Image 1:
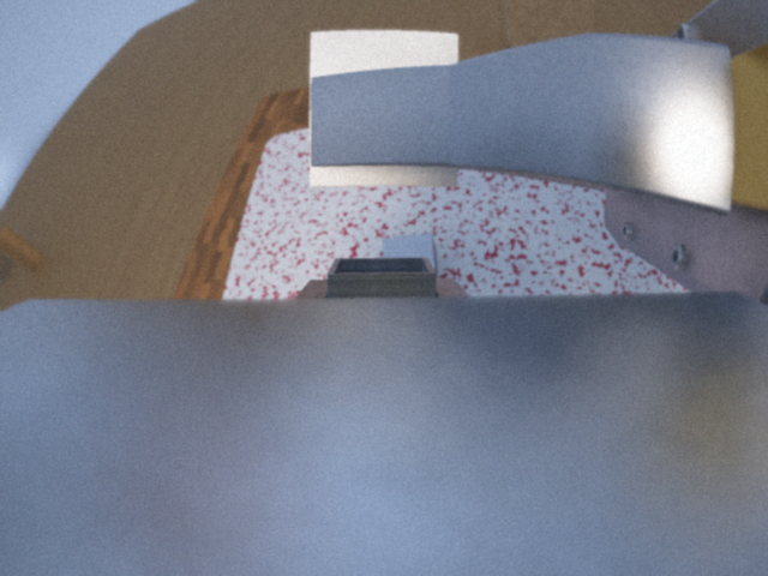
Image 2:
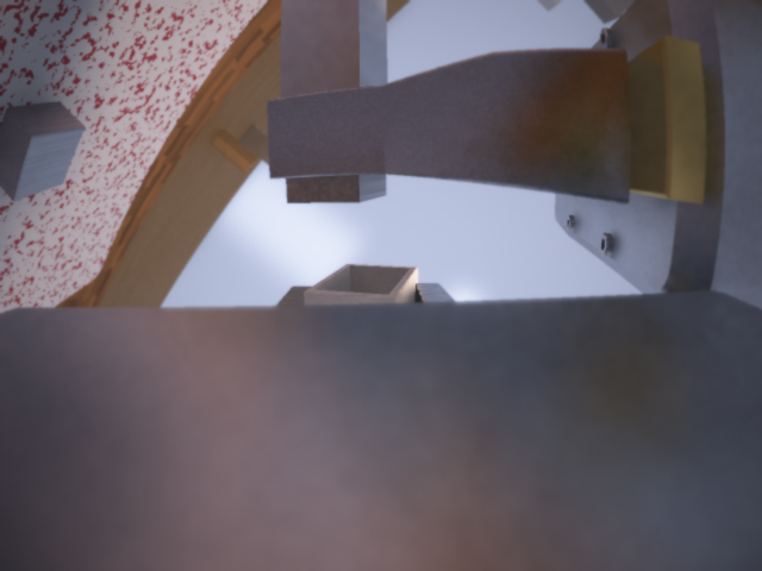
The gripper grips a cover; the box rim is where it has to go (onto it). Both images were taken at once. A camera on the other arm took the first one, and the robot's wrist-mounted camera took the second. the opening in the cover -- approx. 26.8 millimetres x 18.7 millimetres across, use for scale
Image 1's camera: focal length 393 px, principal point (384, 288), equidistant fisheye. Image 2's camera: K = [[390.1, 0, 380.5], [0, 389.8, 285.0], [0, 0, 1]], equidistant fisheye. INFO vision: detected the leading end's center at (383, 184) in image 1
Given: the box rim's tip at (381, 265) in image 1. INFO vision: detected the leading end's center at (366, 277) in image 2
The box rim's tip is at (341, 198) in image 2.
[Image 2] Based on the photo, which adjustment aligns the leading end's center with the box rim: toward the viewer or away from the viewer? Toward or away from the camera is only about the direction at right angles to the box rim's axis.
Away
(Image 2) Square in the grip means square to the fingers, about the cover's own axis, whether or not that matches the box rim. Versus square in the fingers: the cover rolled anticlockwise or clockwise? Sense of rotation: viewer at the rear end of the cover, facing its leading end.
Anticlockwise
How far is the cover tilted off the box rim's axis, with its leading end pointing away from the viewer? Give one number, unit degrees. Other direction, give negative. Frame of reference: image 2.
1
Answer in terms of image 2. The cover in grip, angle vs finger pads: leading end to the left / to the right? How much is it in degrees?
0°
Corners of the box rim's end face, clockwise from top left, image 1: (335, 258), (427, 257), (436, 273), (326, 274)
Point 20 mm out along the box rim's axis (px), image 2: (343, 272)
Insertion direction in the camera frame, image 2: [-0.01, -0.96, -0.29]
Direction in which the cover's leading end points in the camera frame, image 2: [-0.01, -0.96, -0.27]
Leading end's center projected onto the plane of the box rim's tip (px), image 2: (364, 198)
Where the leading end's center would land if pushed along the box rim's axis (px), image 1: (383, 271)
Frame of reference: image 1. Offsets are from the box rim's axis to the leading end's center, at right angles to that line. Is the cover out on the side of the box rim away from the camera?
No
